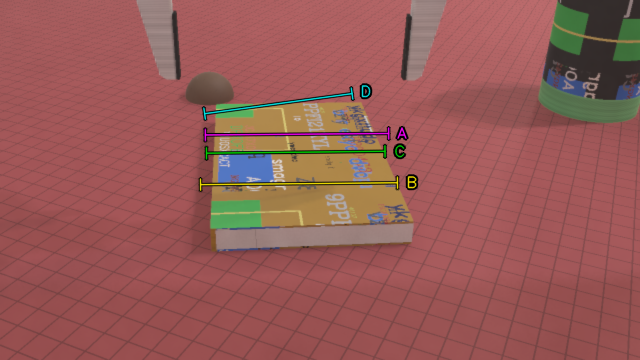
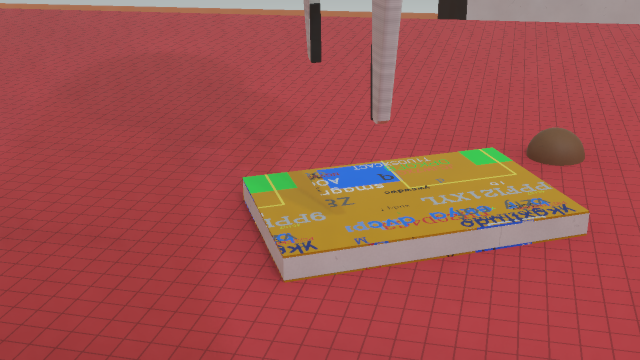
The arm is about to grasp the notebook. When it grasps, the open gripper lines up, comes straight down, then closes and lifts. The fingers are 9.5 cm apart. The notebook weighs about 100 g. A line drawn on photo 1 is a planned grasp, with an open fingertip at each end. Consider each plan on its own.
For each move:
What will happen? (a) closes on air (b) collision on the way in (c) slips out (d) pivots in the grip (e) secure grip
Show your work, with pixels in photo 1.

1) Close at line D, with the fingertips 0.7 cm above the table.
Open fingertips: (204, 113) and (352, 93)
Way in: clear.
The fingers overlap it by 0.4 cm from their tips.
They meet a corner or a slope.
That's too steep for friction to hold.
Answer: c

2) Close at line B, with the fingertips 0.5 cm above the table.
Open fingertips: (200, 184) and (397, 182)
Way in: clear.
The fingers overlap it by 0.7 cm from their tips.
Width at the pads: 8.4 cm
Once gripped, the pads press on it head-on.
Weight: about 100 g
Center of mass: (299, 163), 1.8 cm horizontally from the middle of where it's gripped
The pads can hold that.
Answer: e
